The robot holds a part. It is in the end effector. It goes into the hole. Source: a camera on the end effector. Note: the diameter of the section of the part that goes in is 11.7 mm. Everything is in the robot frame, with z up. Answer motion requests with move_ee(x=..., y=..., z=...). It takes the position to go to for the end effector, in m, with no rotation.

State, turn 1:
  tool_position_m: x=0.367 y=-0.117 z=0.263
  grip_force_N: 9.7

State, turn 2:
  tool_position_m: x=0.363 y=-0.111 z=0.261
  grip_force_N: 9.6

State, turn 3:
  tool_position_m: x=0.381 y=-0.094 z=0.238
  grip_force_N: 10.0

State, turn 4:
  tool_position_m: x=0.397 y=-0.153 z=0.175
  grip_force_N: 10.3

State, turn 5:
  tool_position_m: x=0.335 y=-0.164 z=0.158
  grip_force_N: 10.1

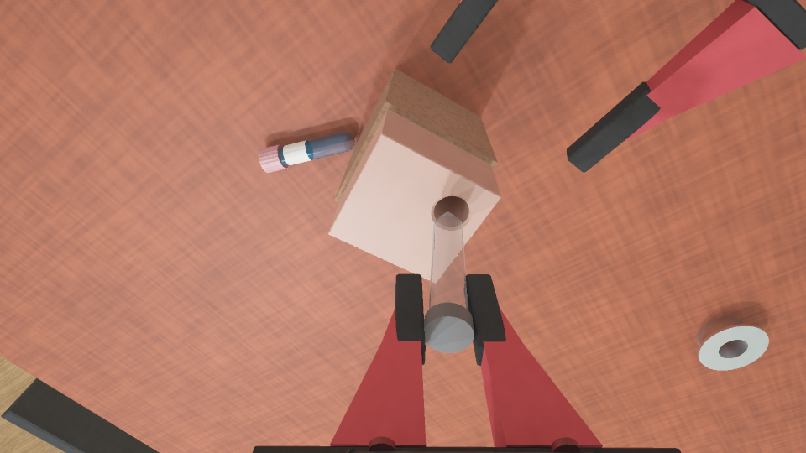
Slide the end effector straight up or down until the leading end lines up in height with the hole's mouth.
move_ee(x=0.335, y=-0.164, z=0.157)
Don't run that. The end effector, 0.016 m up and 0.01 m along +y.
move_ee(x=0.335, y=-0.154, z=0.174)
